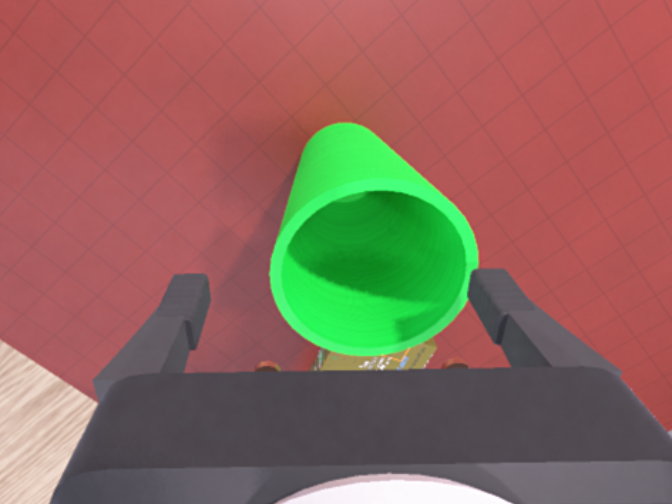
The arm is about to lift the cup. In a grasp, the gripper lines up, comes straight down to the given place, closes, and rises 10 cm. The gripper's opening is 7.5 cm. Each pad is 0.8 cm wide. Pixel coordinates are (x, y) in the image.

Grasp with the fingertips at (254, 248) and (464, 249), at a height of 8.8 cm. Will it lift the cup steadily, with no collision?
Yes
